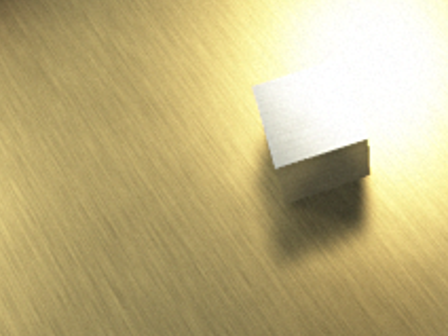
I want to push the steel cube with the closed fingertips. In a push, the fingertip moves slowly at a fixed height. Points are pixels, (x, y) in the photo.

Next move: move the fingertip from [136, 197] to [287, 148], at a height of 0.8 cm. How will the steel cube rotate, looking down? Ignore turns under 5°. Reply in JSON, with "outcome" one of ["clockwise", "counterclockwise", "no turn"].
{"outcome": "no turn"}
